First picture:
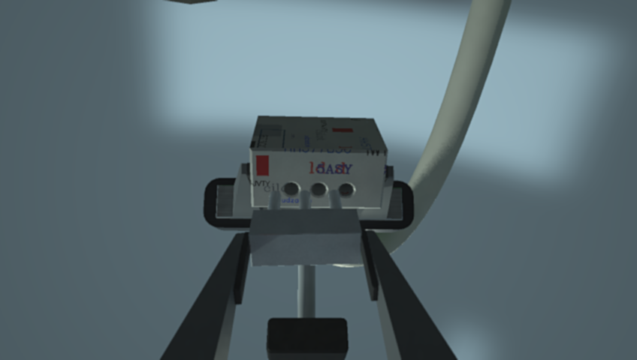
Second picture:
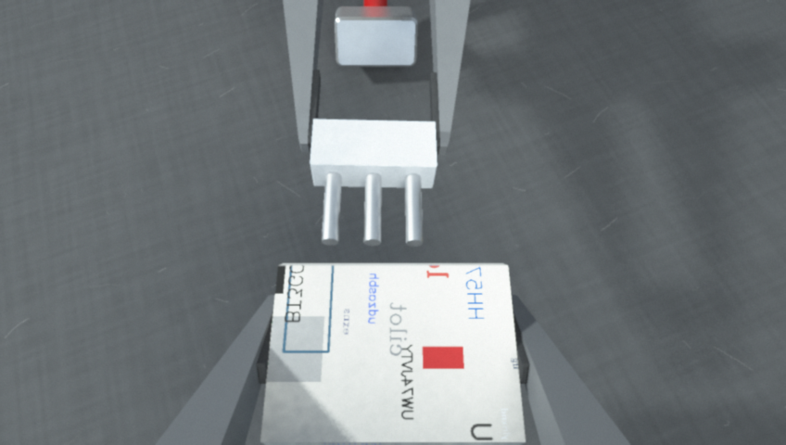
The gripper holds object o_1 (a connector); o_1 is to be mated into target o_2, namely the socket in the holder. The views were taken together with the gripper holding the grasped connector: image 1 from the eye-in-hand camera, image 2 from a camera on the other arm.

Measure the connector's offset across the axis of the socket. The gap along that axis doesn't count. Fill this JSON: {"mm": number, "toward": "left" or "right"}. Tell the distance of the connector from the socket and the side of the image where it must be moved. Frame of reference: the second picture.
{"mm": 6.3, "toward": "right"}
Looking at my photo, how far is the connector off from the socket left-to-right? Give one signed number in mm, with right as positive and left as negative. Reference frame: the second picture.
-6.3 mm
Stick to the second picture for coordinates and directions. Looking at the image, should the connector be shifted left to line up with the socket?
No
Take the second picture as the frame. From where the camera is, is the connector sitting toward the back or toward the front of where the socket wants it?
back
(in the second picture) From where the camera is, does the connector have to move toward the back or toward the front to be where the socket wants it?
front
